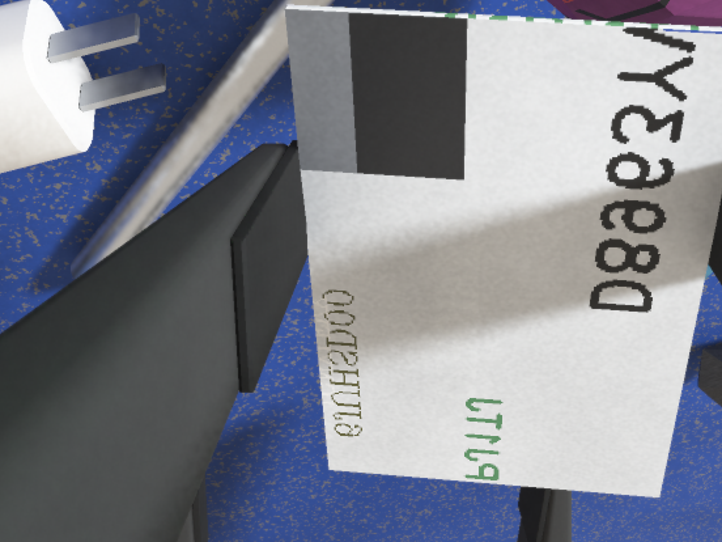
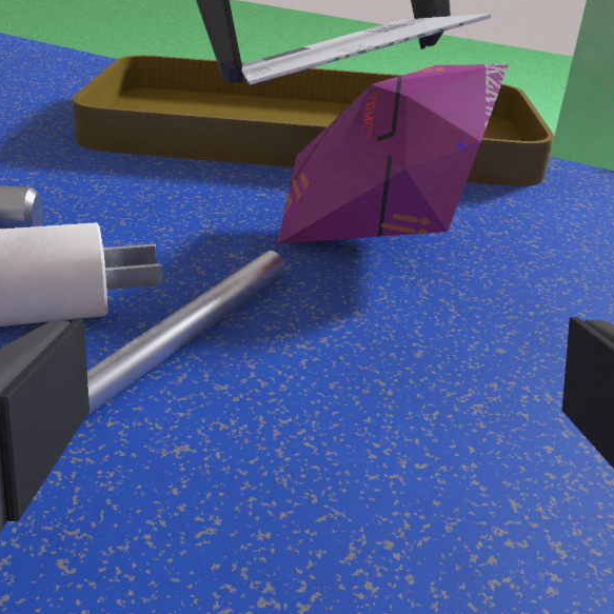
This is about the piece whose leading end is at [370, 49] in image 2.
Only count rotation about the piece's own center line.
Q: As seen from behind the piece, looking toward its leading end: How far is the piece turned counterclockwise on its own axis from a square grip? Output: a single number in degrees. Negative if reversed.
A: -5
